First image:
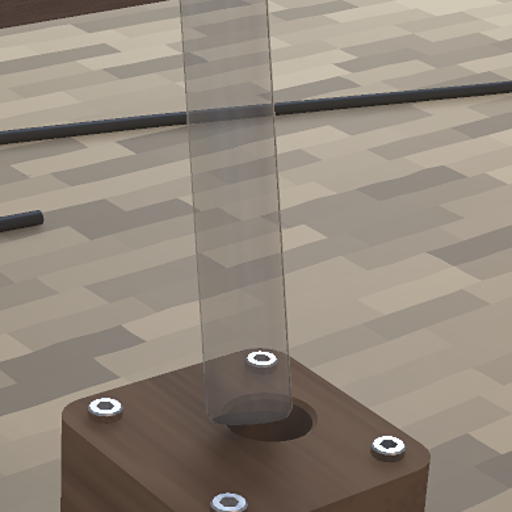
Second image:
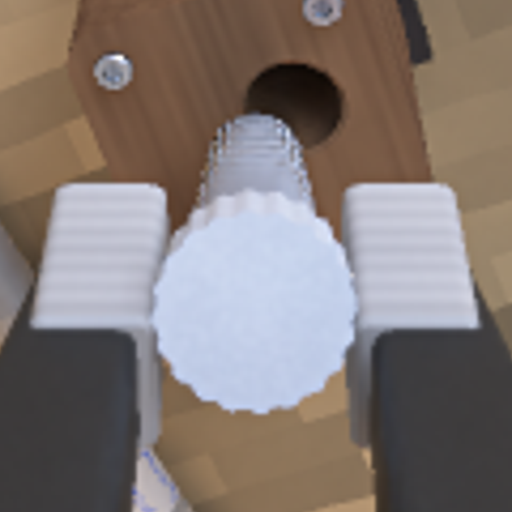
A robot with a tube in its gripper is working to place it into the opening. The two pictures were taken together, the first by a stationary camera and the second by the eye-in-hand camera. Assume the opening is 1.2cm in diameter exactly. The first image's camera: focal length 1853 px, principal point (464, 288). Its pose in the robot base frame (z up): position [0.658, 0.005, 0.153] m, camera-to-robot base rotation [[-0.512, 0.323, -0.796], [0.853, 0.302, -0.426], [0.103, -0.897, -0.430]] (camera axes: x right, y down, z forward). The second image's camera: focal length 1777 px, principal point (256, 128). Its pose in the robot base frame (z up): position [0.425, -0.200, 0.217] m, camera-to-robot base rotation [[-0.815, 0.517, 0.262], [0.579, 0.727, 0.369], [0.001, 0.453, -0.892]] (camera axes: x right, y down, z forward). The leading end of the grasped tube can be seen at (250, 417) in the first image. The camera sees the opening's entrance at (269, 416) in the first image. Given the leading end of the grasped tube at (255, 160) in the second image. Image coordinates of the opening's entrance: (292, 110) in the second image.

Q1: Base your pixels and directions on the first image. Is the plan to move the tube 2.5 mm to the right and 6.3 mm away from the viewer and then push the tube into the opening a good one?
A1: Not yet. Swing the tube's back end 7.1° to the right and 20.2° toward the viewer, pivoting on its tip. Then make that move, and push it straight in.
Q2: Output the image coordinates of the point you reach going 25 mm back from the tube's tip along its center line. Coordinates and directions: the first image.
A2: (238, 229)
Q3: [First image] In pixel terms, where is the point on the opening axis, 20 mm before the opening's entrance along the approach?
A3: (277, 285)
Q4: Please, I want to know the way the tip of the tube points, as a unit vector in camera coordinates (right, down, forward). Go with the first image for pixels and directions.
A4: [0.05, 0.99, 0.11]
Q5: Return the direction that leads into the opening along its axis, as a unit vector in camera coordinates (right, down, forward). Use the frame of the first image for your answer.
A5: [-0.10, 0.90, 0.43]
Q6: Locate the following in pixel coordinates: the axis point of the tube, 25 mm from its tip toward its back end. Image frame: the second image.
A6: (255, 187)
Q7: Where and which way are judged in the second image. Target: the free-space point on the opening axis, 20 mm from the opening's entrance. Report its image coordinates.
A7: (296, 190)
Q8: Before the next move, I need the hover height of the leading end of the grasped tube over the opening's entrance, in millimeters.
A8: 3.3
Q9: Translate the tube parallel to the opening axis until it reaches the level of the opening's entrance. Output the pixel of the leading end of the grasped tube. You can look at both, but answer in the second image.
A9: (255, 147)
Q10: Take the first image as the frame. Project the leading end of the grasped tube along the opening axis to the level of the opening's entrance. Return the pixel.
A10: (248, 439)
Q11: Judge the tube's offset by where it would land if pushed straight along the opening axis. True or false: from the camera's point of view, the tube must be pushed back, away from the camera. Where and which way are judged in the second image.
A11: False
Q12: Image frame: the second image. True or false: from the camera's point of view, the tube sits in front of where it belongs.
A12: False
